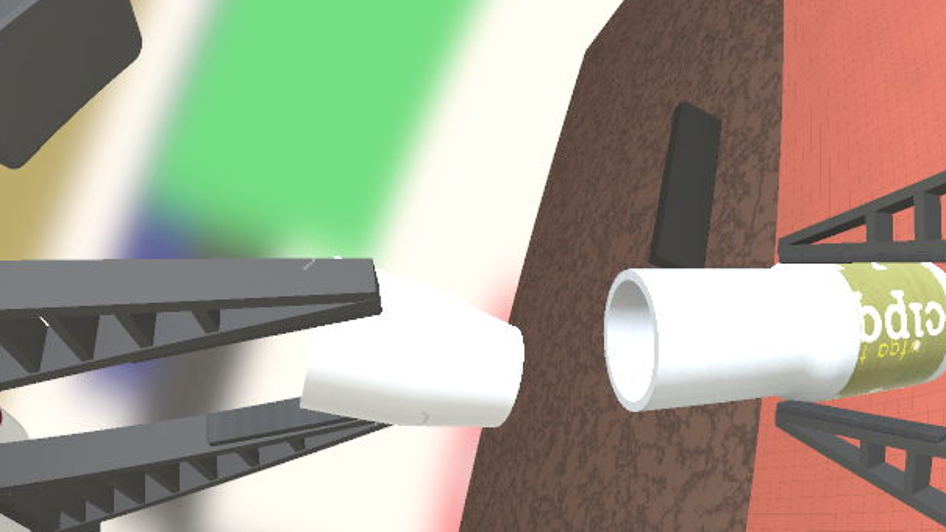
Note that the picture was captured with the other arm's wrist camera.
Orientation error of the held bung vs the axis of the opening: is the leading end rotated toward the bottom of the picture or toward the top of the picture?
Down
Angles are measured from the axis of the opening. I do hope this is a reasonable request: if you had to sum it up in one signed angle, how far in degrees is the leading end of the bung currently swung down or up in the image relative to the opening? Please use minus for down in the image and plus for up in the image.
-14°
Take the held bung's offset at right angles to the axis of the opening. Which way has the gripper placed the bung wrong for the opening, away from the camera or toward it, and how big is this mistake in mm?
Toward the camera, 5 mm.
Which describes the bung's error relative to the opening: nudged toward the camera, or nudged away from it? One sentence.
It's nudged toward the camera.
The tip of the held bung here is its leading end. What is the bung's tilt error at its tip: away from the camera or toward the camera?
The tip is off by 8° away from the camera.
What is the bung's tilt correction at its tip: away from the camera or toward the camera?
The tip needs 8° toward the camera.
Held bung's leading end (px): (503, 376)
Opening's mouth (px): (628, 340)
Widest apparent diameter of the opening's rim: 121 px
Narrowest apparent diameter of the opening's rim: 47 px
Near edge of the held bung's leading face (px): (520, 379)
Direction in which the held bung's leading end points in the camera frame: [0.85, 0.27, 0.45]
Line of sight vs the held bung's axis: 72°
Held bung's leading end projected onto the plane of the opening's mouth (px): (643, 368)
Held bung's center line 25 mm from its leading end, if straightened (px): (317, 382)
